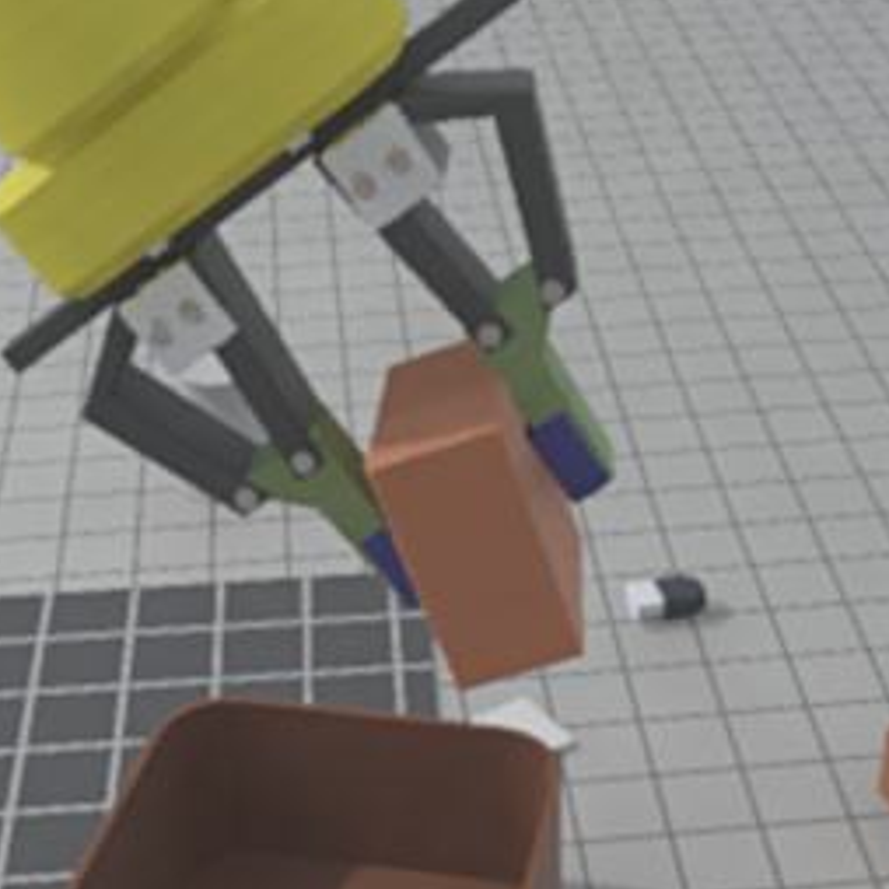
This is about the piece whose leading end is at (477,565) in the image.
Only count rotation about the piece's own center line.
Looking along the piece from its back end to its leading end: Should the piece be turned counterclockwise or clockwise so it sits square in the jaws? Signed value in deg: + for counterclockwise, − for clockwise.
-16

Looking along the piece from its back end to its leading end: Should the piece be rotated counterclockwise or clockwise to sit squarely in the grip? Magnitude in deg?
16° clockwise

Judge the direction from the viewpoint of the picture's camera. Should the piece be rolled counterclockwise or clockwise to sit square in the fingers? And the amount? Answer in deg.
16° counterclockwise

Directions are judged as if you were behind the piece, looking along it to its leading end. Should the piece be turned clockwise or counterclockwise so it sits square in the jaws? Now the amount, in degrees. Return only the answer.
16° clockwise
